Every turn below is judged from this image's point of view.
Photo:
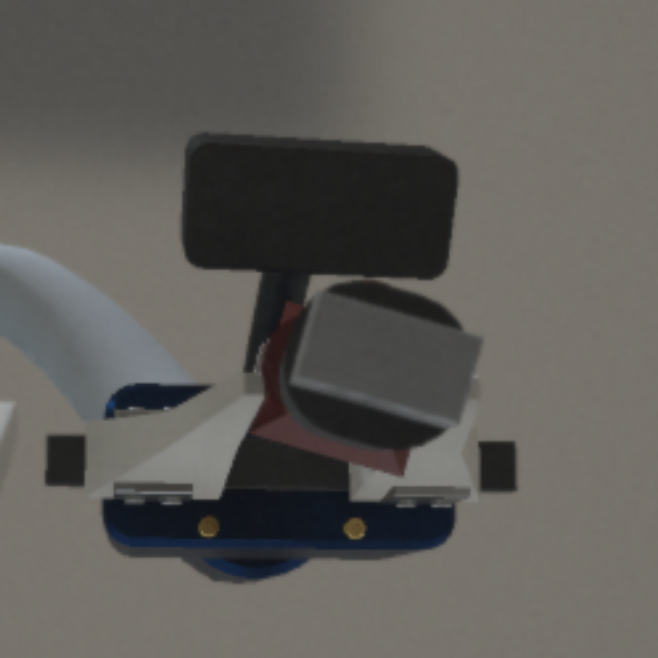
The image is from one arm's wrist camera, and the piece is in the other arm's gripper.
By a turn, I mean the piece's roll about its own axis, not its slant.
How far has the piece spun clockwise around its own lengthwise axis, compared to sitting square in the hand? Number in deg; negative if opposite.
15.3
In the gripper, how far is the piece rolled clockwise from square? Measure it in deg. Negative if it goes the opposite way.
15.3
